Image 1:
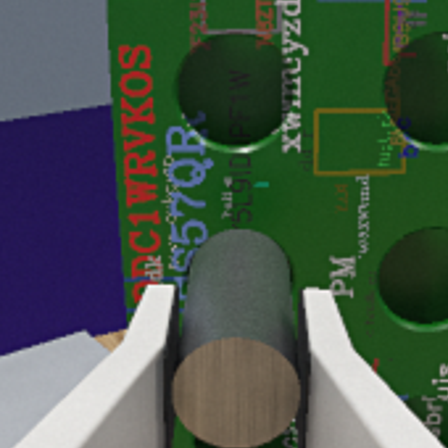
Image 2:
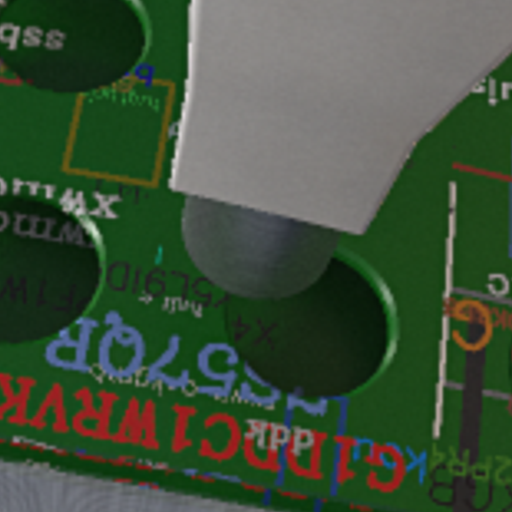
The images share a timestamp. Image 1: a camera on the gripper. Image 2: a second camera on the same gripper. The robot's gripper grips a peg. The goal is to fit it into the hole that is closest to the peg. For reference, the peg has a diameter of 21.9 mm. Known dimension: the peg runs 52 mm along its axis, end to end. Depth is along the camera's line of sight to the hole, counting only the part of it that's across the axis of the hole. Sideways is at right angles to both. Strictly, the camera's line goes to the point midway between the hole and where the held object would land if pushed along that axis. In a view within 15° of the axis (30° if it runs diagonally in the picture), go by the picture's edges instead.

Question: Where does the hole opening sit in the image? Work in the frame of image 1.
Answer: (239, 284)

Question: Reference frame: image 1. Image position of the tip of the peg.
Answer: (239, 275)

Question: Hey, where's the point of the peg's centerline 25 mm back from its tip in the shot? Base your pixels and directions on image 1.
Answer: (238, 326)

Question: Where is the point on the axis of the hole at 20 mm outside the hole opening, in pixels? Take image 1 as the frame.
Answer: (238, 320)

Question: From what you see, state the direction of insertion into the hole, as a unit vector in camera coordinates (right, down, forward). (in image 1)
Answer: [-0.02, -0.39, 0.92]

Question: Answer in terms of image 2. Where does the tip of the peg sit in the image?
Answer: (258, 229)

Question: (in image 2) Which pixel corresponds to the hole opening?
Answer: (311, 317)

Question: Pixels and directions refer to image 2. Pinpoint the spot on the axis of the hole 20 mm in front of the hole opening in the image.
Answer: (339, 262)

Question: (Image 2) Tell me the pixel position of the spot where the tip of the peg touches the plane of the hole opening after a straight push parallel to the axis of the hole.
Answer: (235, 298)

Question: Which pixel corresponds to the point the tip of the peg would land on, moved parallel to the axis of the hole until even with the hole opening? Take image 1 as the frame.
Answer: (240, 236)

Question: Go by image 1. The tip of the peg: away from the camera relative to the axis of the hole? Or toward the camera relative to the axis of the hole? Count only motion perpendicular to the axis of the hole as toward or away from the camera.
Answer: toward

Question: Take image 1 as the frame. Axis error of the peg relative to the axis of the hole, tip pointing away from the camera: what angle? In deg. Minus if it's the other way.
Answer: 1

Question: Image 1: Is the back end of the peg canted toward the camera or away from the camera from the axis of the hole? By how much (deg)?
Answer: 1° toward

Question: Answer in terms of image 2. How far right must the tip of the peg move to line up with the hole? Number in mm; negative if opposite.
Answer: 12.5

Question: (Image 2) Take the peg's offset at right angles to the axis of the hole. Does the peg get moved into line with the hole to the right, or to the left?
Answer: right
